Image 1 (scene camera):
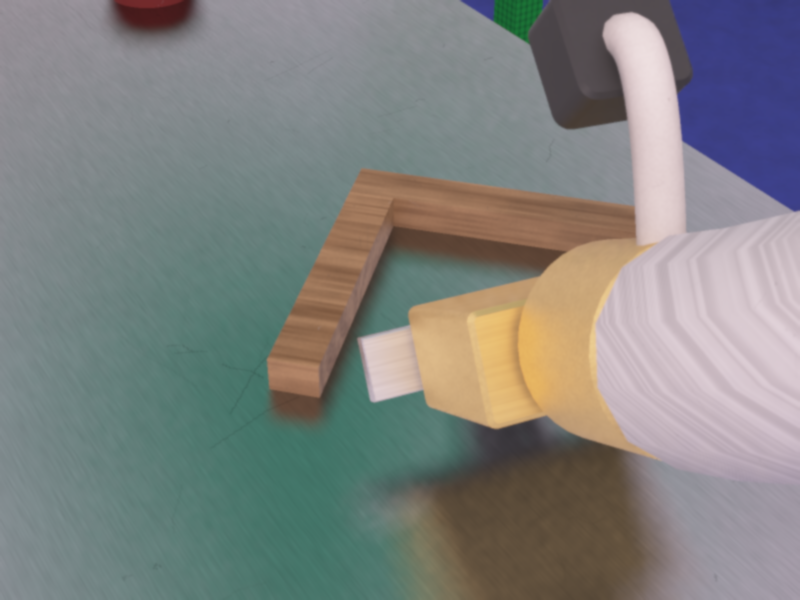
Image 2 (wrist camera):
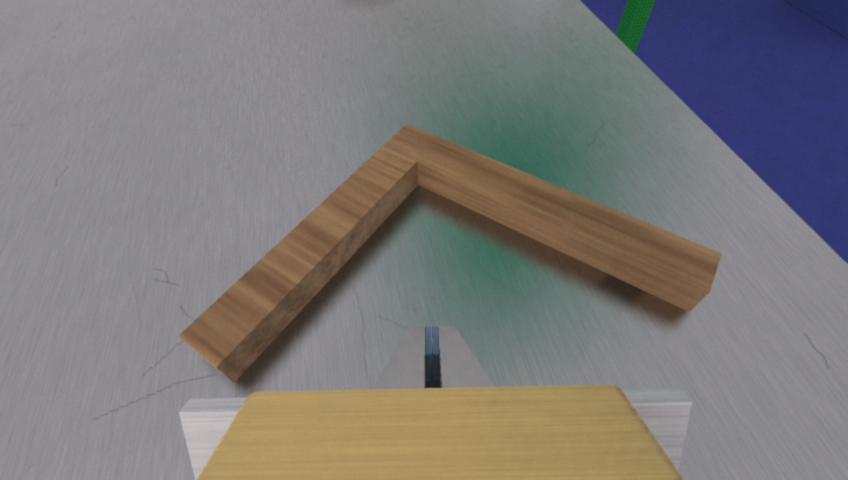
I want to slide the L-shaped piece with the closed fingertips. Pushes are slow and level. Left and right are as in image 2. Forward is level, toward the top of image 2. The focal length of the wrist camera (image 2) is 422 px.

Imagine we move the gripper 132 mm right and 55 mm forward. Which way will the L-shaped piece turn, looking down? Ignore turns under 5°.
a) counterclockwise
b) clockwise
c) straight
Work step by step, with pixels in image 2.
The push goes from (431, 338) to (733, 217).
In image 2, it goes mostly right.
The center of mass is at (439, 223).
The push's line passes below the center of mass.
Pushing right, below the center of mass, turns it counterclockwise.
Answer: a
